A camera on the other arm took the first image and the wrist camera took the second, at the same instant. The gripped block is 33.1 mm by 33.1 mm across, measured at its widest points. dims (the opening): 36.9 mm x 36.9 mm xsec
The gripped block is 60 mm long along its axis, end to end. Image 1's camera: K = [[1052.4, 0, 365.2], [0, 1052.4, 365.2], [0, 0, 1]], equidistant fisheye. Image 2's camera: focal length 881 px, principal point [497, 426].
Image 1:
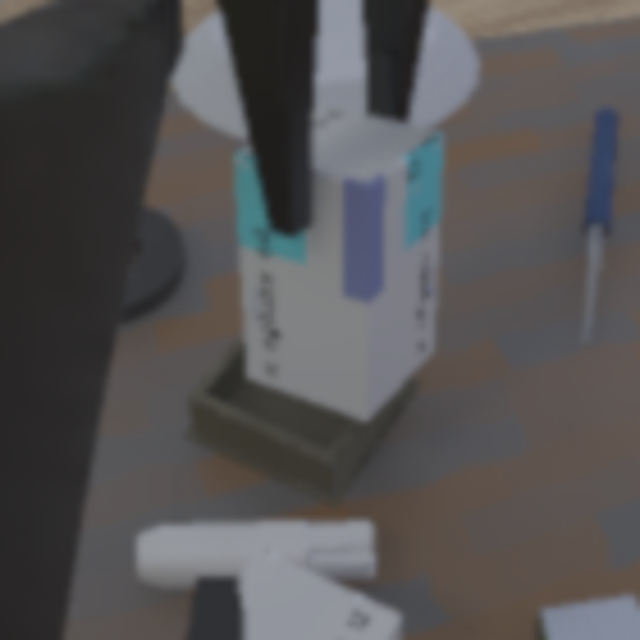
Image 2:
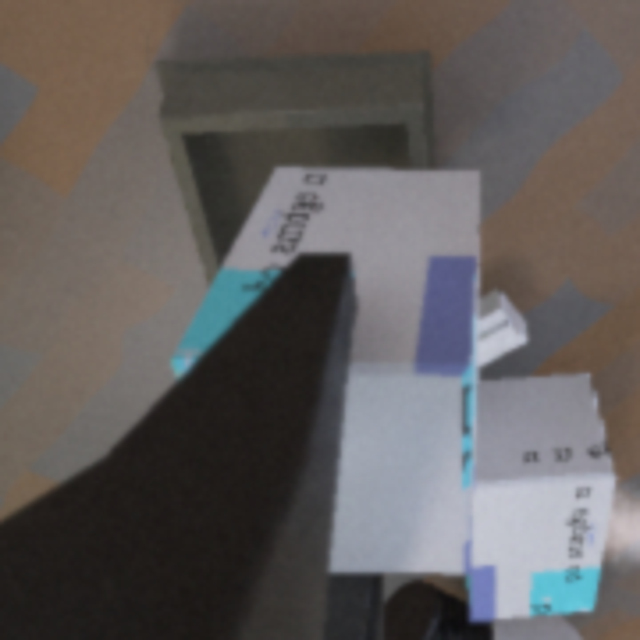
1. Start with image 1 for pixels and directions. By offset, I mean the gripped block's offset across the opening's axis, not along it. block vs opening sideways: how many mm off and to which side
10 mm, right
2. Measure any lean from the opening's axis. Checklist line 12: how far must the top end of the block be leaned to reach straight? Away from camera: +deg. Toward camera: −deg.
-13°
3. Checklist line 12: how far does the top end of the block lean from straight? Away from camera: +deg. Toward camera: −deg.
13°
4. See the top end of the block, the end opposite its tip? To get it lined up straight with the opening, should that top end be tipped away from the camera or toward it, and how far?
Toward the camera, 13 degrees.
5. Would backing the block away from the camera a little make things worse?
No
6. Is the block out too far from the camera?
No
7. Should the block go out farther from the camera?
Yes
